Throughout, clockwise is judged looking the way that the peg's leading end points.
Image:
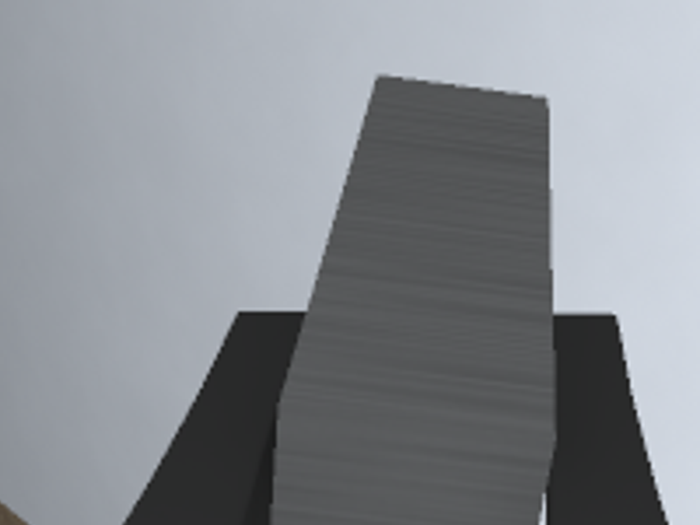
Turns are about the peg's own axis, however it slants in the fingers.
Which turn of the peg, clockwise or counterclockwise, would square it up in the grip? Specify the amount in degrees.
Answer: Counterclockwise, 8 deg
